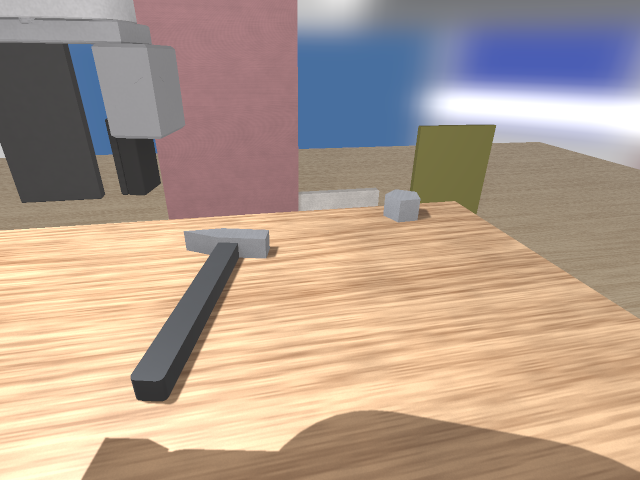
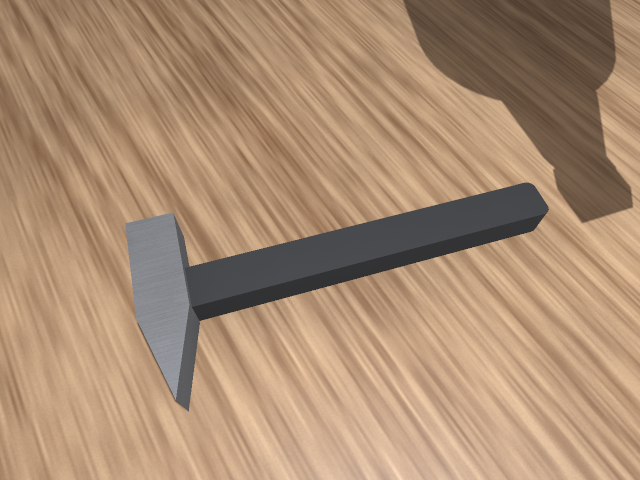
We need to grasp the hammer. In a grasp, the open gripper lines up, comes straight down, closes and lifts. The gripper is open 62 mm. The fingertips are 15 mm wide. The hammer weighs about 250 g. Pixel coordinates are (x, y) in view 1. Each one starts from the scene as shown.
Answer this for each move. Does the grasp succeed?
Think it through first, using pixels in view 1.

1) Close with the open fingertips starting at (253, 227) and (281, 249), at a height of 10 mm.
Way in: clear.
The fingers overlap it by 11 mm from their tips.
They only catch its edge, so the first finger pushes it aside.
Answer: No.

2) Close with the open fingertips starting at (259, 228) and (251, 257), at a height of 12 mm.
Way in: clear.
The fingers overlap it by 9 mm from their tips.
Width at the pads: 21 mm
Once gripped, the pads press on it head-on.
Weight: about 250 g
Center of mass: (231, 248), 24 mm horizontally from the middle of where it's gripped
The pads can hold that.
Answer: Yes.
